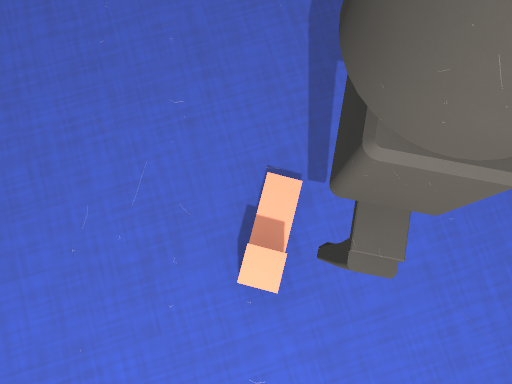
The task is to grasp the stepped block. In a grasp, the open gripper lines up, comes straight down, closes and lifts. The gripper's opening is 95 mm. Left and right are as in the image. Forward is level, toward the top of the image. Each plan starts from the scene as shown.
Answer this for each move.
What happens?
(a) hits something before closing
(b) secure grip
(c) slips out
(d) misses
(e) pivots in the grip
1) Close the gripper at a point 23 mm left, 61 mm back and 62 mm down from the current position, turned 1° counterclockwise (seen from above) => d
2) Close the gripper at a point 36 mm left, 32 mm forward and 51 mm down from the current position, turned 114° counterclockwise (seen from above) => d
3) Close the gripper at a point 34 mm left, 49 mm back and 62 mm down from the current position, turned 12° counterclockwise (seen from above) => c
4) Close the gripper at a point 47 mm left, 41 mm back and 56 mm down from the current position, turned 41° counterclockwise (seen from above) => c
